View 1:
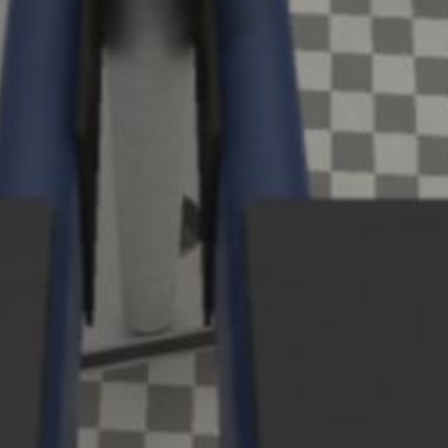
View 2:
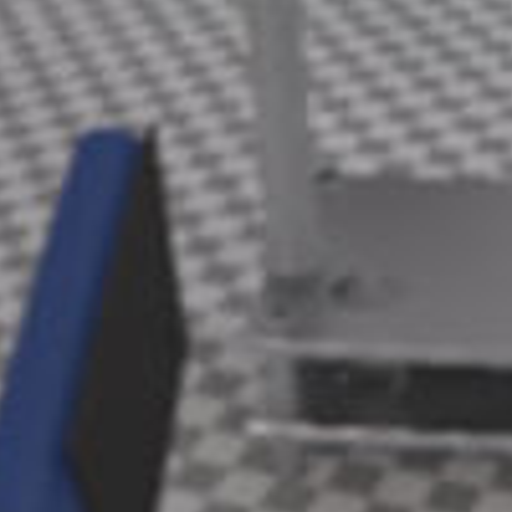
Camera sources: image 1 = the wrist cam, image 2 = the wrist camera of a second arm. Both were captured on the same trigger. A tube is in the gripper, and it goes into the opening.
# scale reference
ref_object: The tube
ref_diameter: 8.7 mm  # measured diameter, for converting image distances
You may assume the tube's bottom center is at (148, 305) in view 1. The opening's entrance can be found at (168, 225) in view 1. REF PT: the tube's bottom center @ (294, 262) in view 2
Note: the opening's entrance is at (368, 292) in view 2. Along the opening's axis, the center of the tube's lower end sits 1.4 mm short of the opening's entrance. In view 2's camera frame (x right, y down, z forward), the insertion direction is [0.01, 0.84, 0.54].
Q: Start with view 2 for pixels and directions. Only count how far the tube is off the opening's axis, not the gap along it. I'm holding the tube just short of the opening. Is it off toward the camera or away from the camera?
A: It's off away from the camera.
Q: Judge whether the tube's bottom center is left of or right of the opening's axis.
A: Left
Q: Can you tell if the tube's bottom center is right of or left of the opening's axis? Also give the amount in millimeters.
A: 11.6 mm left
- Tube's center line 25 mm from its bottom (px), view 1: (148, 264)
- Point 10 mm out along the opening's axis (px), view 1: (168, 206)
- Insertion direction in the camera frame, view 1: [0.00, 0.44, 0.90]
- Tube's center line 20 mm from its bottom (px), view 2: (284, 153)
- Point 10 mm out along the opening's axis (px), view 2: (365, 238)
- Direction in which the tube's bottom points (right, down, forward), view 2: [0.01, 0.84, 0.54]
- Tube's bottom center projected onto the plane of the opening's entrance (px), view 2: (294, 269)
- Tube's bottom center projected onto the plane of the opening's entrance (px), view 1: (148, 308)
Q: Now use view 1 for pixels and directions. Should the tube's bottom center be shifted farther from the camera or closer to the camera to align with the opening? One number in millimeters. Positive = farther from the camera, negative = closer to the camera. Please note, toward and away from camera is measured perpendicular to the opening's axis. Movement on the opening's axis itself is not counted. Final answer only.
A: 14.1
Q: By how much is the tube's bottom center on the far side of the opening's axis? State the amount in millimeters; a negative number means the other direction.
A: -14.1
